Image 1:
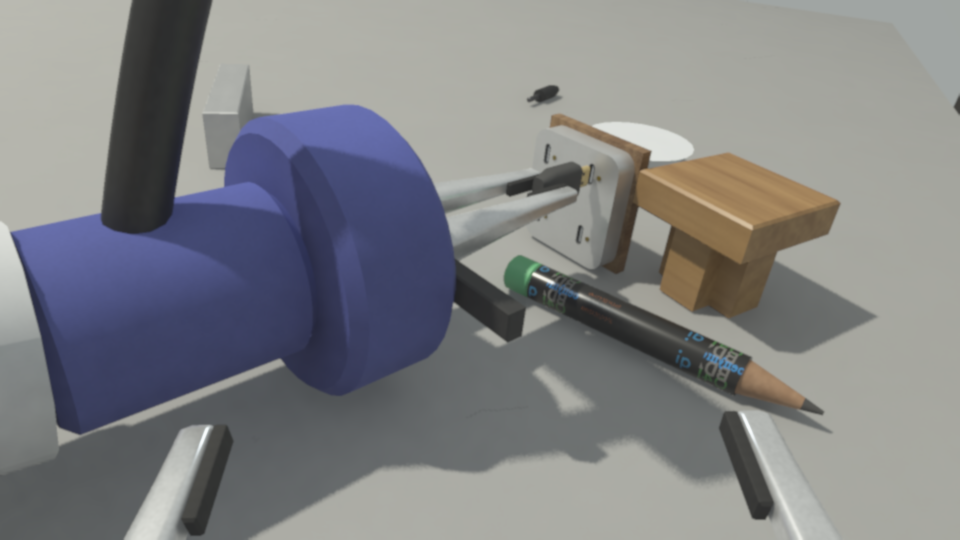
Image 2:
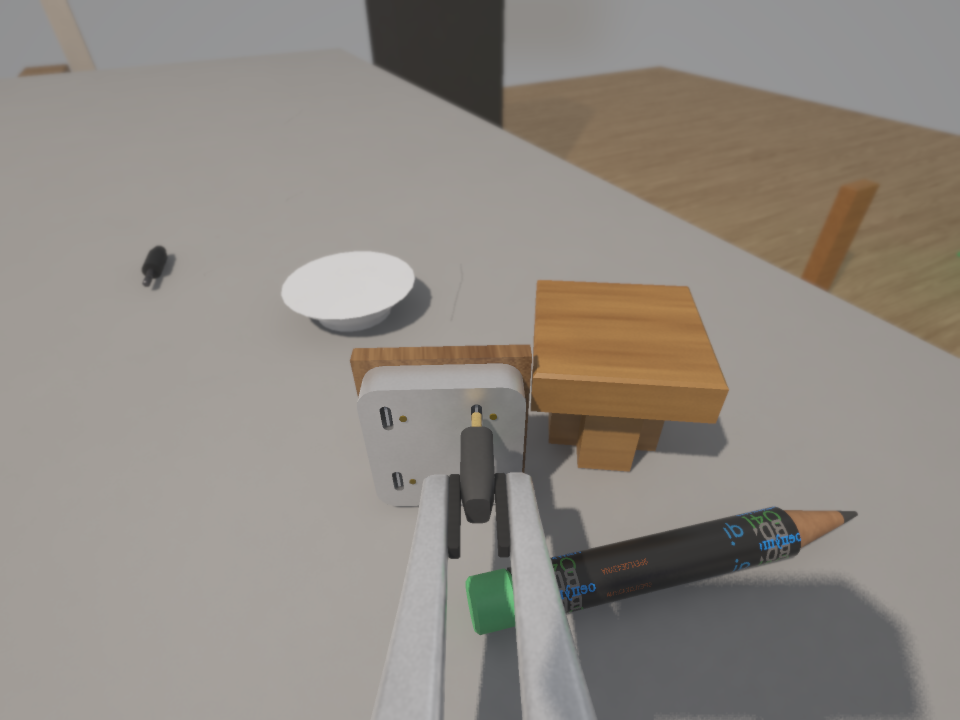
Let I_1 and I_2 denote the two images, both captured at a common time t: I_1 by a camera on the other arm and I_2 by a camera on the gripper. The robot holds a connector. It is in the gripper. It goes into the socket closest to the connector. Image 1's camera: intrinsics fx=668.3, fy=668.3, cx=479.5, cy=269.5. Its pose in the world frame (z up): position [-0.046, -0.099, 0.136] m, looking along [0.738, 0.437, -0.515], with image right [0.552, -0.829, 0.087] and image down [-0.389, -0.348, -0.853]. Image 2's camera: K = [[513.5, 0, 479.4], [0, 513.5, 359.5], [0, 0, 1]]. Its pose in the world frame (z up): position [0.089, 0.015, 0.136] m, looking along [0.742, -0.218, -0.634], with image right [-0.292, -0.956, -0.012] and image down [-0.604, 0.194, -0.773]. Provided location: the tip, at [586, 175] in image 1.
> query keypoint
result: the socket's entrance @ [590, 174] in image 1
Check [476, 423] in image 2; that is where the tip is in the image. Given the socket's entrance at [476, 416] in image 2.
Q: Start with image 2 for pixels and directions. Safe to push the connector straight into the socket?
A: Yes. It's lined up and straight, so slide it straight in.

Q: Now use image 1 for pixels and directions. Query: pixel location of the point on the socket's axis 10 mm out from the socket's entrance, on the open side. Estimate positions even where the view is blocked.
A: [572, 179]

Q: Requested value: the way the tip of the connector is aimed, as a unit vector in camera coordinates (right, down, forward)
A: [0.76, -0.28, 0.59]

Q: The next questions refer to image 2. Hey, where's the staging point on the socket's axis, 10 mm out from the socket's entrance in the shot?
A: [477, 446]

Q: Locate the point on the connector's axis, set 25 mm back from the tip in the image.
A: [477, 507]

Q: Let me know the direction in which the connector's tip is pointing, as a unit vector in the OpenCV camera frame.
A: [-0.02, -0.64, 0.77]

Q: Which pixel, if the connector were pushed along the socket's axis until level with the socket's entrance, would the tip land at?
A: [476, 416]

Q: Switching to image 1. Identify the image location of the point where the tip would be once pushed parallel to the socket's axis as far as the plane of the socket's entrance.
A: [590, 174]
